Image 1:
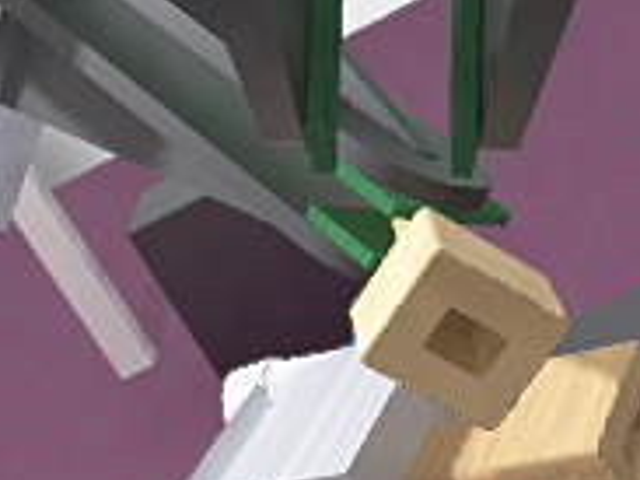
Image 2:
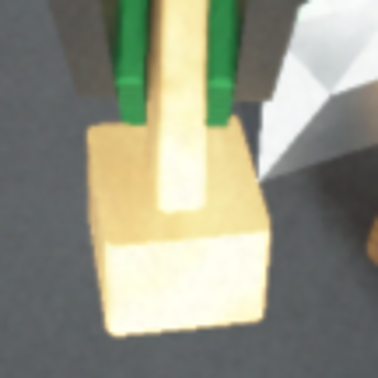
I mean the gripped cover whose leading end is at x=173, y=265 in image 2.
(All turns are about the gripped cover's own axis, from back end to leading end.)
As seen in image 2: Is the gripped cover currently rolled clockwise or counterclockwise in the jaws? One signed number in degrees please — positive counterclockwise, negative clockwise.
10.3

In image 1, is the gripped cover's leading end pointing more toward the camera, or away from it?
toward

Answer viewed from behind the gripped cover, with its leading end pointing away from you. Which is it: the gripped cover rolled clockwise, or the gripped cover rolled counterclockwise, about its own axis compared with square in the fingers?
counterclockwise

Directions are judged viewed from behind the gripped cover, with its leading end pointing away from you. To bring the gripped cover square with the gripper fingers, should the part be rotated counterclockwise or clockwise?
clockwise
